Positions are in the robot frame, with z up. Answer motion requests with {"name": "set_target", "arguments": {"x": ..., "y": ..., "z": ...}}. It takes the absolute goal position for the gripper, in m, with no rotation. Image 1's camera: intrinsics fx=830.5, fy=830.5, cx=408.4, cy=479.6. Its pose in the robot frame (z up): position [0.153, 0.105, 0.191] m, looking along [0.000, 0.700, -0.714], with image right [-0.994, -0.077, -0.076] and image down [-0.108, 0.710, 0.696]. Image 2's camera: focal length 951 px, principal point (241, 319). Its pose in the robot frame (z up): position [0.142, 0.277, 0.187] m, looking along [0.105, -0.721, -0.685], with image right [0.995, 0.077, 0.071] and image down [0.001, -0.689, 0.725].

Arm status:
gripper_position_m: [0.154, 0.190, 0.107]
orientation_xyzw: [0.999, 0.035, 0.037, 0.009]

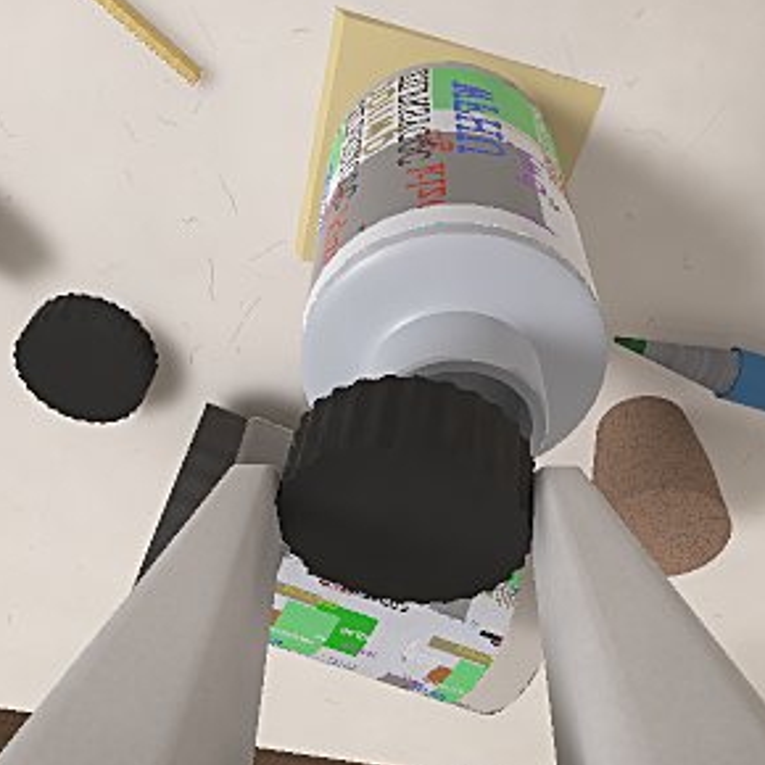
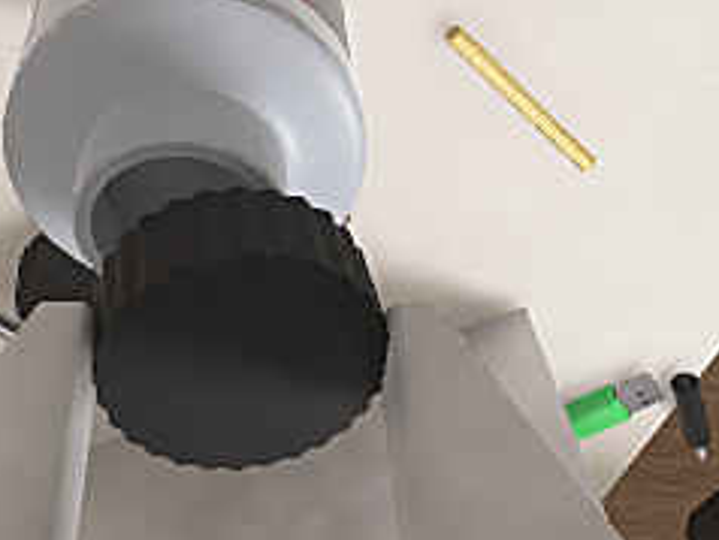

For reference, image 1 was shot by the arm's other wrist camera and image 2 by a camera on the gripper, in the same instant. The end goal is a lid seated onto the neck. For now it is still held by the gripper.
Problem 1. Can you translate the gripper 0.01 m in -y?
{"name": "set_target", "arguments": {"x": 0.154, "y": 0.180, "z": 0.107}}
